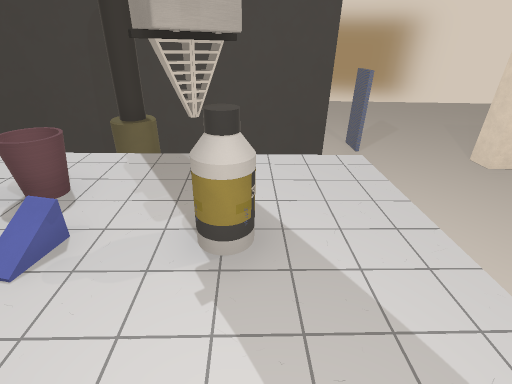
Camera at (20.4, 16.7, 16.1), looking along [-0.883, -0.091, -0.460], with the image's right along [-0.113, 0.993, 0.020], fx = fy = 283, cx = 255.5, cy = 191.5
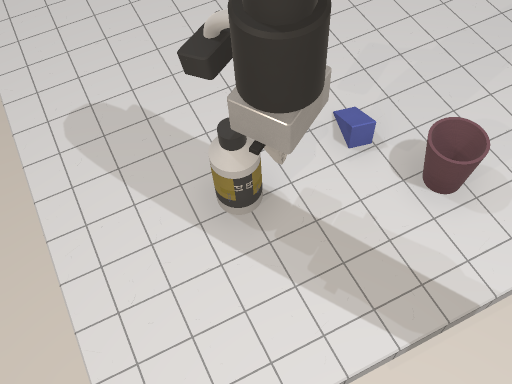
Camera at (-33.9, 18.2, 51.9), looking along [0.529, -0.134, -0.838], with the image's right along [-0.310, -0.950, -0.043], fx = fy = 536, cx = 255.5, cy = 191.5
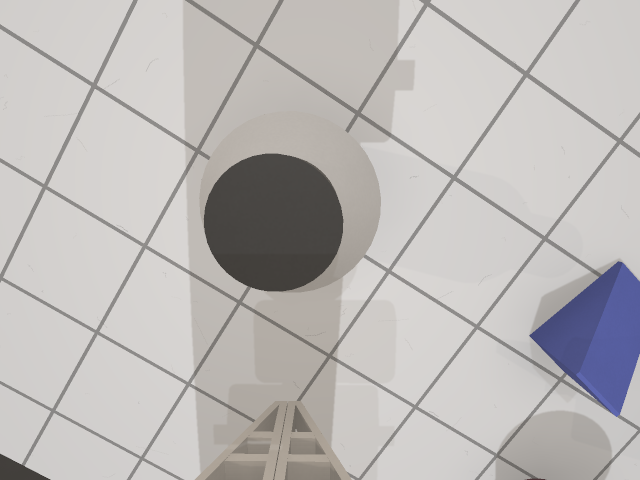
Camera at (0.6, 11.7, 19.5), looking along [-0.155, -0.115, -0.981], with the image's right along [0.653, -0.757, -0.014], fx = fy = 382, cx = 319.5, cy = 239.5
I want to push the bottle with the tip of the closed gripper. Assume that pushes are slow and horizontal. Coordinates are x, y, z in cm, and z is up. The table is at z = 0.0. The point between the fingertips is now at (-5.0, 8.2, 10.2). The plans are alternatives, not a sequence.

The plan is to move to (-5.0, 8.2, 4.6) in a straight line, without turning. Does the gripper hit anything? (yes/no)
no

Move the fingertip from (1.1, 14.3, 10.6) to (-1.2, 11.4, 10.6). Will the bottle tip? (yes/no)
yes

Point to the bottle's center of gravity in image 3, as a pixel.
(298, 196)

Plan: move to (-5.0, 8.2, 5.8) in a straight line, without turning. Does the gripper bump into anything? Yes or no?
No
